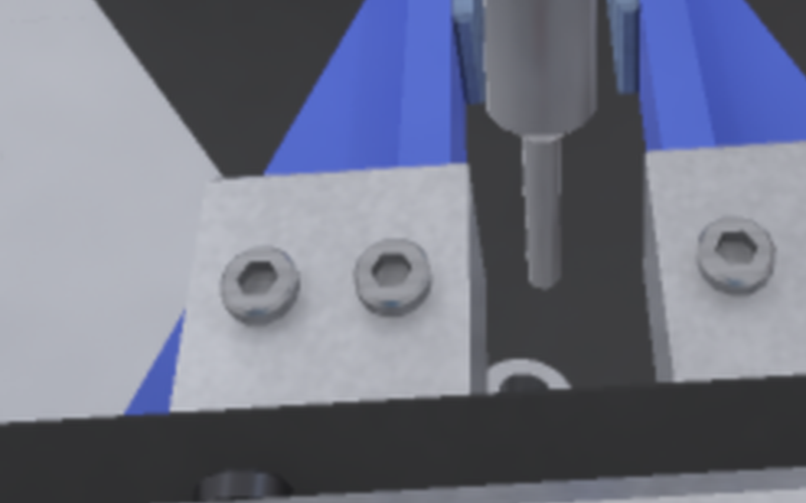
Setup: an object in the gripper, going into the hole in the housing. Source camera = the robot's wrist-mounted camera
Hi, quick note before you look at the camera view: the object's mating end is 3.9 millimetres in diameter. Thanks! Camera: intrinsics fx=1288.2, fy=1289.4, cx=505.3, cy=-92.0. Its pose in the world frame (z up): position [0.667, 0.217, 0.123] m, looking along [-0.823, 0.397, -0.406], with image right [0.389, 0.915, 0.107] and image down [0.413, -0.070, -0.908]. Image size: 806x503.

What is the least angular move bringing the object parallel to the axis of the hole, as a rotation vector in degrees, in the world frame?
[-7, 2, 0]
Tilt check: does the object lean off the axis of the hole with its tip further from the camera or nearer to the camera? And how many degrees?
further, 2°
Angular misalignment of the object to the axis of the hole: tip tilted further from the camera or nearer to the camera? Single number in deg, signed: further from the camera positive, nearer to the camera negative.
2
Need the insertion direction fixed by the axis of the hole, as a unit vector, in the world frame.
[0.00, 0.00, -1.00]
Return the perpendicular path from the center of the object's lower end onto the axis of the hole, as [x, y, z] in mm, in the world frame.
[-1.8, 0.9, 0.0]
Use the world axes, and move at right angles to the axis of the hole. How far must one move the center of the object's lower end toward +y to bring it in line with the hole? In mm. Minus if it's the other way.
0.9
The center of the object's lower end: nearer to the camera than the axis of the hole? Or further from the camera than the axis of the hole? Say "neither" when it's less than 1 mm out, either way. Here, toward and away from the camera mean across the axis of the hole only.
nearer
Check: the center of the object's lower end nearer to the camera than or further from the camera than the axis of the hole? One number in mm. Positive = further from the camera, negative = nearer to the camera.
-2.0
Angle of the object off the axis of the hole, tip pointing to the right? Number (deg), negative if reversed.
7
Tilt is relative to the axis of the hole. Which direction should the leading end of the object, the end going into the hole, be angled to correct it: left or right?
left
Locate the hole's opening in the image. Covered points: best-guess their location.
[525, 393]
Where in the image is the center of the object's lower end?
[543, 277]
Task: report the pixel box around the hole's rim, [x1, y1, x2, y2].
[498, 373, 552, 414]
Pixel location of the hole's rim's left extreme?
[498, 388]
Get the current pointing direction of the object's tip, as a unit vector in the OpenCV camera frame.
[0.03, 0.91, 0.42]
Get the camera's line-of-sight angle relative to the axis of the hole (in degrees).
46°
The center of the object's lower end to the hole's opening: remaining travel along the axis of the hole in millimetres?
17.5 mm
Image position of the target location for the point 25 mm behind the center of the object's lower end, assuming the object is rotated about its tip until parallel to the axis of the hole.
[575, 66]
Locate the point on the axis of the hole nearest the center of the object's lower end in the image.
[544, 264]
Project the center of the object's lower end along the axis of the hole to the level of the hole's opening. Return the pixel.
[524, 407]
